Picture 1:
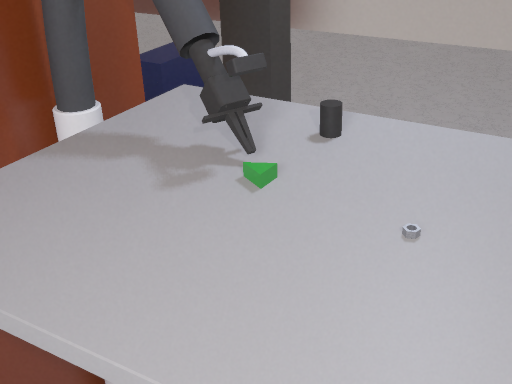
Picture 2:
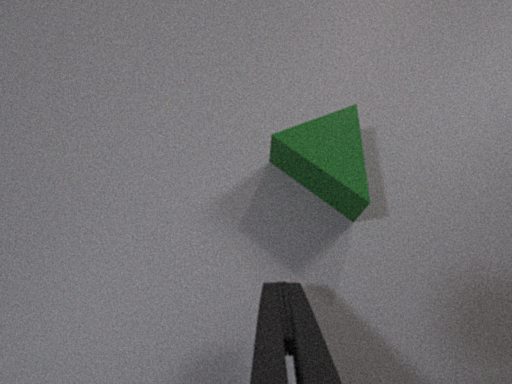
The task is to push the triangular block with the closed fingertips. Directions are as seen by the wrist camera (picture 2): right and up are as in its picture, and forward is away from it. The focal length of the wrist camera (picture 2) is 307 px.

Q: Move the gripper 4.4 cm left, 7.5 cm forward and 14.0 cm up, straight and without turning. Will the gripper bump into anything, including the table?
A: No.

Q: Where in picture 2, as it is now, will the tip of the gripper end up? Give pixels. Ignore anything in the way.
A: [199, 24]
